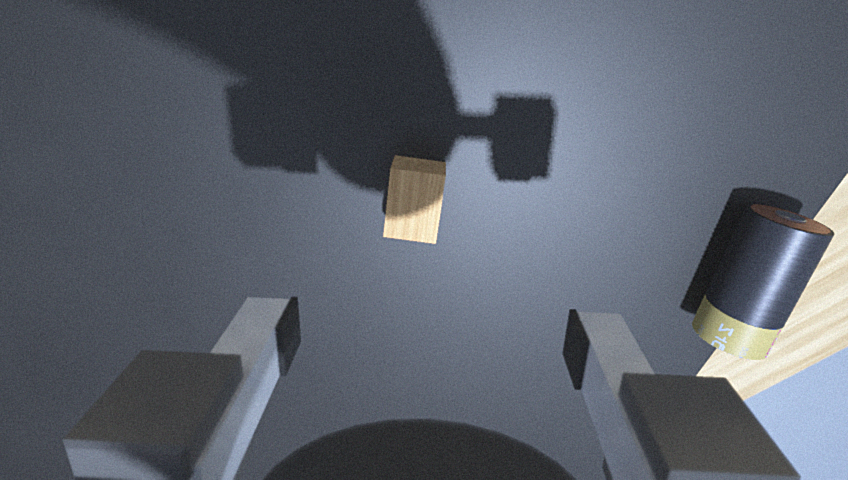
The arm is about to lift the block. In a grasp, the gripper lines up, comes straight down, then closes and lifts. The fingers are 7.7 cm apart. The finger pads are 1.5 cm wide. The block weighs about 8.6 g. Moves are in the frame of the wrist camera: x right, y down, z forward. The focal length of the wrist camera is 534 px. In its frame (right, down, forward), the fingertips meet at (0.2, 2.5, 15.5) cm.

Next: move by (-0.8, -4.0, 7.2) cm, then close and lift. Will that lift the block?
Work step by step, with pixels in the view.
Open fingertips: (320, 198) and (501, 206)
Their height above the table: 1.7 cm
Way in: clear.
The fingers overlap it by 0.4 cm from their tips.
Width at the pads: 2.3 cm
Once gripped, the pads press on it head-on.
Weight: about 8.6 g
Center of mass: (415, 198), 0.1 cm horizontally from the middle of where it's gripped
The pads can hold that.
Answer: Yes

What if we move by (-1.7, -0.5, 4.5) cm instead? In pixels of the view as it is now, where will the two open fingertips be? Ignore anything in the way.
(281, 286) and (487, 295)

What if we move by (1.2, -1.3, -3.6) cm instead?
(318, 284) and (665, 299)

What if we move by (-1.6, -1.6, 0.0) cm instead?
(244, 264) and (509, 275)

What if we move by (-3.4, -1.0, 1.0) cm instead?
(197, 280) and (446, 291)

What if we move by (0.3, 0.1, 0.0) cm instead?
(310, 322) and (576, 334)

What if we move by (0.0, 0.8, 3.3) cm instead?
(321, 326) and (540, 336)

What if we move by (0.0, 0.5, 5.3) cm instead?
(331, 310) and (529, 319)

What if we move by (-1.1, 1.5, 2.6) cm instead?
(285, 352) and (512, 363)
